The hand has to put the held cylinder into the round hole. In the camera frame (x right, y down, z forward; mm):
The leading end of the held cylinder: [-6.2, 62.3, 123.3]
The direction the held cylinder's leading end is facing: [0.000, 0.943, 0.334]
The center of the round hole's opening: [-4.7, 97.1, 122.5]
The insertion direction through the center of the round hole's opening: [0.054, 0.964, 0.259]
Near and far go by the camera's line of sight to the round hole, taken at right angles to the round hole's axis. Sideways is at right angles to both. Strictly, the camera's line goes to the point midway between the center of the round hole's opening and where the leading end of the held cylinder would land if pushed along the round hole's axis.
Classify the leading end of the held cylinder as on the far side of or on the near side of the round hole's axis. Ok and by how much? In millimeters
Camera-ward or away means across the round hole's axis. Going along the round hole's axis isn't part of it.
Far side, 10 mm
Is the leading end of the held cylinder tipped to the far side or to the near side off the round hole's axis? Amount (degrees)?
Far side, 5 degrees
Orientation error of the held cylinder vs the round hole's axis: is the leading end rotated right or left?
Left
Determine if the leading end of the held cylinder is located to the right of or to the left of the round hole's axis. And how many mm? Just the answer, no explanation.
Right, 1 mm
